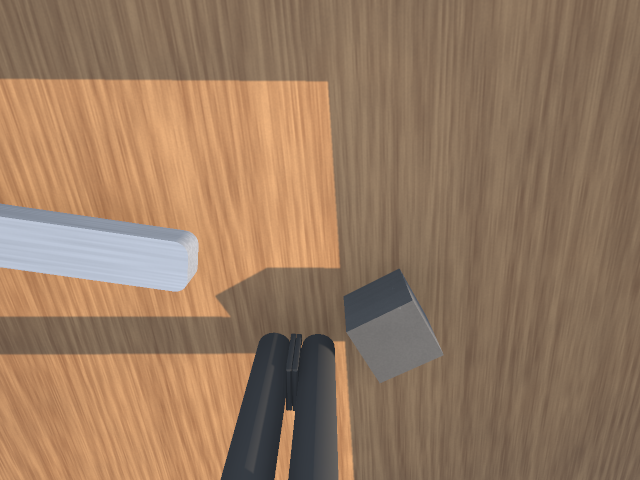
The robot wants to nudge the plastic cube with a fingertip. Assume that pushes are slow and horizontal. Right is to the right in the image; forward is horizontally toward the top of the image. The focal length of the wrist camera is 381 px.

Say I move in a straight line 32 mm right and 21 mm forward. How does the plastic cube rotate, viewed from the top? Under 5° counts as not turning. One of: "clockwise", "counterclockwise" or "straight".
clockwise

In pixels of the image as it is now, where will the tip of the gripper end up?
[377, 307]

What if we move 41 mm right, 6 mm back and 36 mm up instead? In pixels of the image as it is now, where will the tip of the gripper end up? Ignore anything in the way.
[414, 438]

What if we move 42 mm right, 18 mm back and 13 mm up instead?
[403, 412]

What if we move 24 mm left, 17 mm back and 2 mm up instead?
[239, 389]

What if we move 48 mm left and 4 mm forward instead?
[177, 342]
